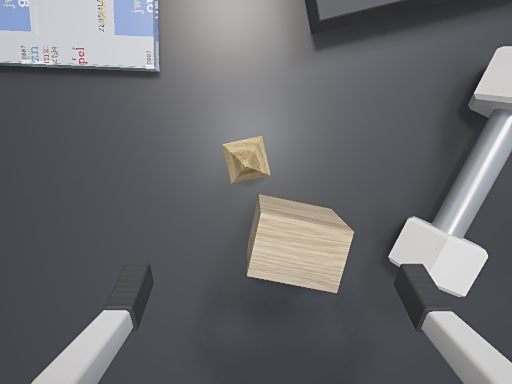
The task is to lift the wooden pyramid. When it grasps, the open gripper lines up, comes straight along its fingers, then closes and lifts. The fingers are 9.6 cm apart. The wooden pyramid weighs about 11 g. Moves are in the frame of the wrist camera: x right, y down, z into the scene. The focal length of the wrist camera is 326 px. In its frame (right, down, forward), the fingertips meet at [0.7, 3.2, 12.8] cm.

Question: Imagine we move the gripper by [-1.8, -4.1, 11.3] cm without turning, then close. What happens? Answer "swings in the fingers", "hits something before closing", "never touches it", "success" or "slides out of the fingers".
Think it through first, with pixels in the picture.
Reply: Open fingertips: [176, 179] and [306, 180]
Their height above the table: 4.1 cm
Way in: clear.
Between the pads: nothing. They close 0.6 cm to the side of it.
Answer: never touches it
